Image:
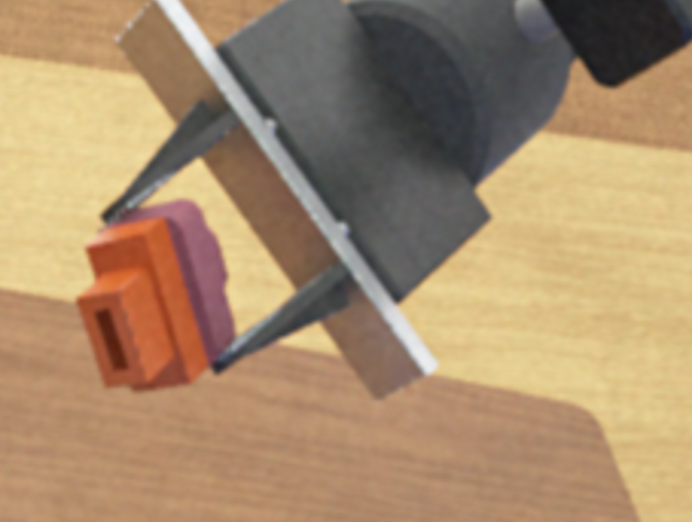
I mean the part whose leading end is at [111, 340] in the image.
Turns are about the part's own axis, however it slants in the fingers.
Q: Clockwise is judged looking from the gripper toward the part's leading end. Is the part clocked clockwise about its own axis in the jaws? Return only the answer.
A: No

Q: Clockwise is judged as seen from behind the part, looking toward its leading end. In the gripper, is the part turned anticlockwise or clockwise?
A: Anticlockwise

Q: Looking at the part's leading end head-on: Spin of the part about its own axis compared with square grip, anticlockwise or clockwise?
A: Clockwise

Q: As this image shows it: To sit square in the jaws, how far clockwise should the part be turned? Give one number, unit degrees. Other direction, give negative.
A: -24
